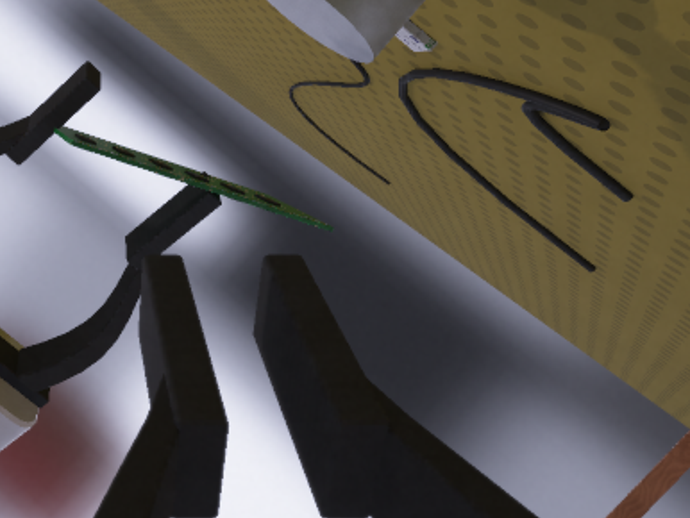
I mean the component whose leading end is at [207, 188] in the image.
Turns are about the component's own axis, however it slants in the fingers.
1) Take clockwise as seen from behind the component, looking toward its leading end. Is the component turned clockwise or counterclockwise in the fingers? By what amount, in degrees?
clockwise, 23°

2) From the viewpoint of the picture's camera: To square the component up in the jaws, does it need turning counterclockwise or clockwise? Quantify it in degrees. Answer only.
clockwise, 23°

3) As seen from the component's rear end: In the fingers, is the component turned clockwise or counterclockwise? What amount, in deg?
clockwise, 23°
